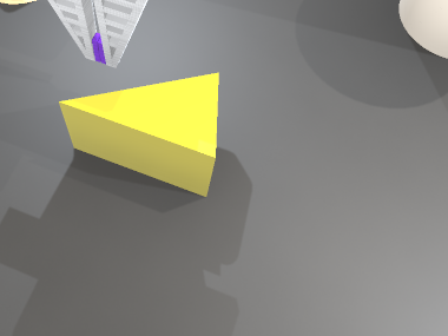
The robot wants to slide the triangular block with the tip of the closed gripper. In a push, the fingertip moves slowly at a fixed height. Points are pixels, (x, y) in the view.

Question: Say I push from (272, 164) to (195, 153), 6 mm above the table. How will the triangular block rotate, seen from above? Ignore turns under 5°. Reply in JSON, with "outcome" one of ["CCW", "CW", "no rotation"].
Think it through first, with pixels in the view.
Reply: In the view, it goes mostly left.
The center of mass is at (163, 134). Projected to the push's height, it's at (163, 149).
The push's line passes through the center of mass.
Pushing left, through the center of mass, slides it with almost no turn.
Answer: {"outcome": "no rotation"}
